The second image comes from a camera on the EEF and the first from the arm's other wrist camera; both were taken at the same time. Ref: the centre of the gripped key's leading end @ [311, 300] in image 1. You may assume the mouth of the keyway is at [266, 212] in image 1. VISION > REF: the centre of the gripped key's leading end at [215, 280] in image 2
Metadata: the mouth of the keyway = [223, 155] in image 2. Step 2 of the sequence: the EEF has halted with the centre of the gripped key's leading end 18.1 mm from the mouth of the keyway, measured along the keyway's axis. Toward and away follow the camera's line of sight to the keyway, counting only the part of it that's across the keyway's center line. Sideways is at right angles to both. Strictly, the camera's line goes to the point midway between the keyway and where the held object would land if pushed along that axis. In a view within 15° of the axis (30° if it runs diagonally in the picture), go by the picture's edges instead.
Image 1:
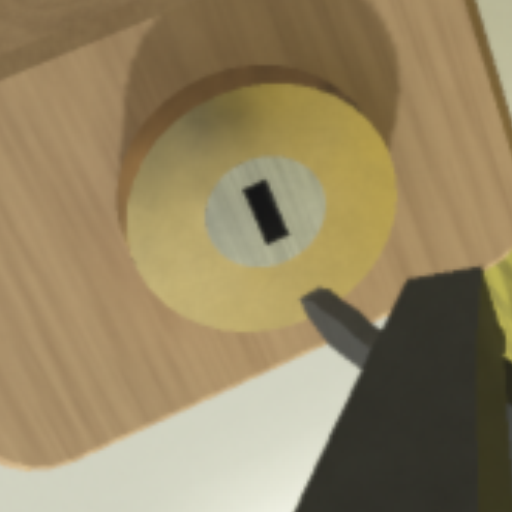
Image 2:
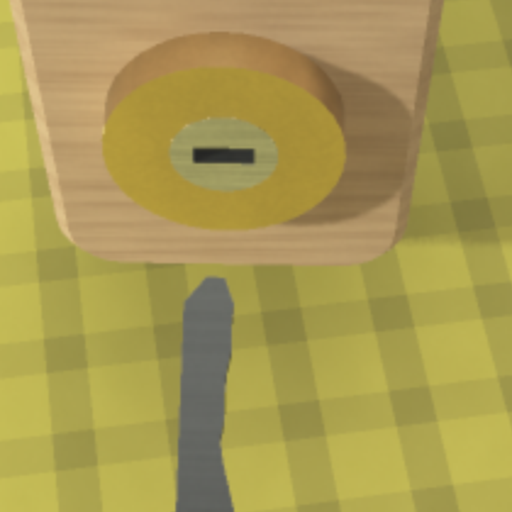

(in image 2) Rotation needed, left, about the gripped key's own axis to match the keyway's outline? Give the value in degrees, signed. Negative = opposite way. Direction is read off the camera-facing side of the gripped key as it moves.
1

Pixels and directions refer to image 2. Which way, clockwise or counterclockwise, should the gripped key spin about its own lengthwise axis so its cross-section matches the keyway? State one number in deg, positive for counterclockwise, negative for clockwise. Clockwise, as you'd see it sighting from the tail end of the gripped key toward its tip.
1

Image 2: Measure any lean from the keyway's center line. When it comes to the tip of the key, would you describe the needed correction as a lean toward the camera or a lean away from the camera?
Away

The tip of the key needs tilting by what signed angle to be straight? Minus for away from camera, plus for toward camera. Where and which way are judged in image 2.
-14°

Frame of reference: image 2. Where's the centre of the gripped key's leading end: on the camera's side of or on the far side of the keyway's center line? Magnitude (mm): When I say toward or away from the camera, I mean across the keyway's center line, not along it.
Camera's side, 0.6 mm
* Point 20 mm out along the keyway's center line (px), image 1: [322, 305]
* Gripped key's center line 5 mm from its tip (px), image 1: [338, 320]
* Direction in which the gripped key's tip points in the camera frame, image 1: [-0.61, -0.37, 0.70]
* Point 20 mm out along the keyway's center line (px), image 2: [218, 298]
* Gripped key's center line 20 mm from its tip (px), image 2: [209, 458]
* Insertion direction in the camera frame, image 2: [0.02, -0.89, 0.46]
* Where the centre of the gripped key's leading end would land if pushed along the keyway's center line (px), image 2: [220, 152]
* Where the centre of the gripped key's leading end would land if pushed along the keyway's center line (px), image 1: [261, 217]

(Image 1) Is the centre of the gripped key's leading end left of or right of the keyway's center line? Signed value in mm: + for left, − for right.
0.6

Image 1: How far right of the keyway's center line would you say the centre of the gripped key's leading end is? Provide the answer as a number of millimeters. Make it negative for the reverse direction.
-0.6
